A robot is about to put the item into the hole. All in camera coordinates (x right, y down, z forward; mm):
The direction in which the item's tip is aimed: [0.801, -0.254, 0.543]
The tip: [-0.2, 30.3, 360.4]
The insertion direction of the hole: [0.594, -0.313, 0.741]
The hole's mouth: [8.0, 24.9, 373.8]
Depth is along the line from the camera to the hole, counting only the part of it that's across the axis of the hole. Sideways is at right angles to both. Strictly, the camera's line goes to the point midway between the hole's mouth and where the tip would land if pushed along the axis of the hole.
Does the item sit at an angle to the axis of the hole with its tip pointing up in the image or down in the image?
down
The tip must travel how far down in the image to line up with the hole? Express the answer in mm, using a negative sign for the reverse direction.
-1
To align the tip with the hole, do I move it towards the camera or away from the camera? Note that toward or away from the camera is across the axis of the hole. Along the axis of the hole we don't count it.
away
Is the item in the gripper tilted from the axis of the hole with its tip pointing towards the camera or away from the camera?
towards
